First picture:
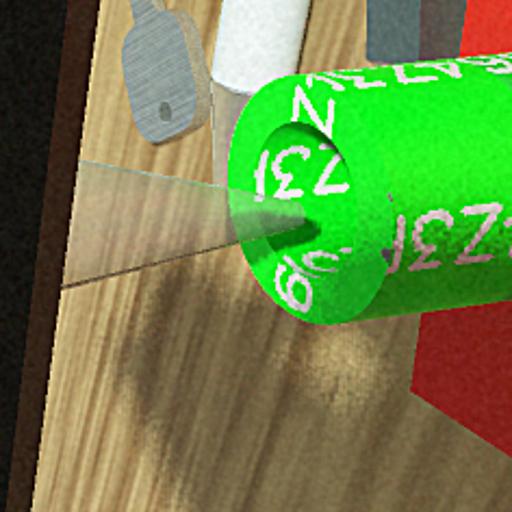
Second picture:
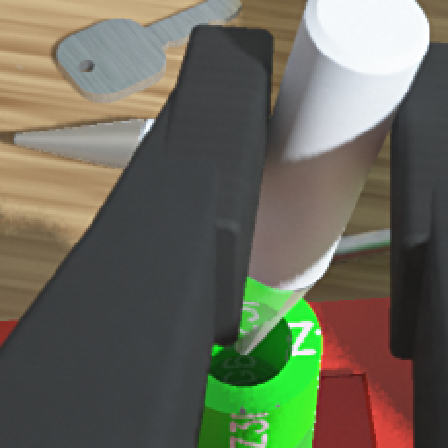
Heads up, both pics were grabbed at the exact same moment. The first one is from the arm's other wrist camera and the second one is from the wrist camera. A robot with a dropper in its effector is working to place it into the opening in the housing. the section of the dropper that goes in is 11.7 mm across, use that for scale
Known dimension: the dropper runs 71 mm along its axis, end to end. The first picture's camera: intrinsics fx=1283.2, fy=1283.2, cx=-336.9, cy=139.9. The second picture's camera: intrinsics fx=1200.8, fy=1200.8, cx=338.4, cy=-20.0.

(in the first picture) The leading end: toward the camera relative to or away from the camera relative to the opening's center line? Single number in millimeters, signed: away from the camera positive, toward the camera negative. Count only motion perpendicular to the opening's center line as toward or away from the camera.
-1.6
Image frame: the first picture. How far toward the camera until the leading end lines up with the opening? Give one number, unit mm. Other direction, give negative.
-1.6
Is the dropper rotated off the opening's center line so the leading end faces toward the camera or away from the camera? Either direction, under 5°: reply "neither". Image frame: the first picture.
Away
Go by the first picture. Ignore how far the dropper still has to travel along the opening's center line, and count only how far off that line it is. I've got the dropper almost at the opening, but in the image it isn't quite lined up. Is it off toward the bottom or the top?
bottom
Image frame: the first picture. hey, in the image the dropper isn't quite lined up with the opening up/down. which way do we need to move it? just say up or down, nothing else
up
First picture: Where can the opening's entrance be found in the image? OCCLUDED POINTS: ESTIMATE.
x=302, y=199
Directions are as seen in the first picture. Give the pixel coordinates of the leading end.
x=294, y=214
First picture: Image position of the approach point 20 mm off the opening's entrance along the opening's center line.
x=86, y=225
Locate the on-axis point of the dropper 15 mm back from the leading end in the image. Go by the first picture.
x=147, y=219
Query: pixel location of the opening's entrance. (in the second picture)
x=244, y=342
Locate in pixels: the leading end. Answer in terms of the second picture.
x=243, y=346
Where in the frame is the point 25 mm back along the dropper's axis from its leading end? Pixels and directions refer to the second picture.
x=277, y=256
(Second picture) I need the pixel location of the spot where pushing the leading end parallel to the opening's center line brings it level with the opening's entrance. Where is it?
x=242, y=355
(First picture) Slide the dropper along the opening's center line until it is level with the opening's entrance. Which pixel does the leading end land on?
x=317, y=211
